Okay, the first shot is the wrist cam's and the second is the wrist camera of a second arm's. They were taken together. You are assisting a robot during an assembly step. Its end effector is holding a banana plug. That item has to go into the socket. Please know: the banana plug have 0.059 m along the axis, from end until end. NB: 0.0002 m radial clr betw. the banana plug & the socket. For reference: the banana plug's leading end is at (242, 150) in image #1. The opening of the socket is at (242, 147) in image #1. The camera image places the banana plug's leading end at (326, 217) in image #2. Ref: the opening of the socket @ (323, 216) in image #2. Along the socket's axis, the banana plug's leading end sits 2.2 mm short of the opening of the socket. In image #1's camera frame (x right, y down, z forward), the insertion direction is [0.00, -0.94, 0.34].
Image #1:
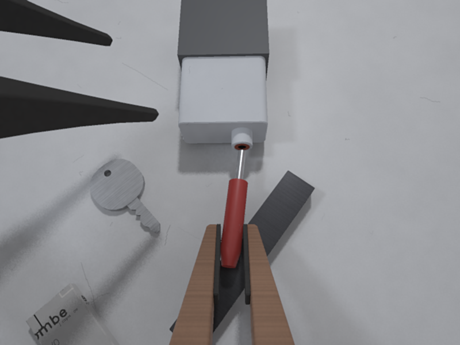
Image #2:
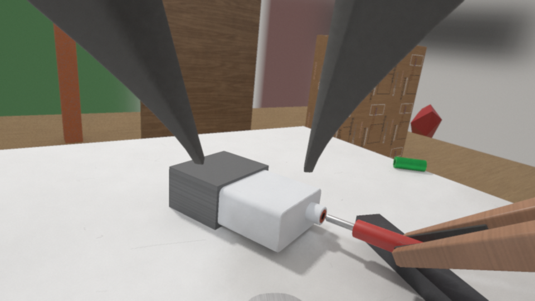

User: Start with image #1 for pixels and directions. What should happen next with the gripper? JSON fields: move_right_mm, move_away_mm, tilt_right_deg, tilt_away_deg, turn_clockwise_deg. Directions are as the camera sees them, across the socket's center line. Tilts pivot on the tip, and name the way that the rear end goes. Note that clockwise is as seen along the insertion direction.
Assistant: {"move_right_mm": 0.0, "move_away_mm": 0.1, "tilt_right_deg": 6, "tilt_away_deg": 4, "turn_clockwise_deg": 0}
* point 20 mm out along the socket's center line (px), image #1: (242, 183)
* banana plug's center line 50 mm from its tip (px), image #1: (230, 246)
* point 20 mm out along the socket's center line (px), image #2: (357, 229)
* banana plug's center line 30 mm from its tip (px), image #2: (378, 236)
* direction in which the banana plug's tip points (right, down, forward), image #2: [-0.75, -0.19, 0.63]
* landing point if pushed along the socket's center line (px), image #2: (323, 216)
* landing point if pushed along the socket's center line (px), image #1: (242, 146)
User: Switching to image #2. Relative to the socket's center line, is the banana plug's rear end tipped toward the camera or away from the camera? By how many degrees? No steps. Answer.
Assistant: toward, 7.7°
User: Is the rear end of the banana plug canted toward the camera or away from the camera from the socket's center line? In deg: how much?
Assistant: toward, 7.7°
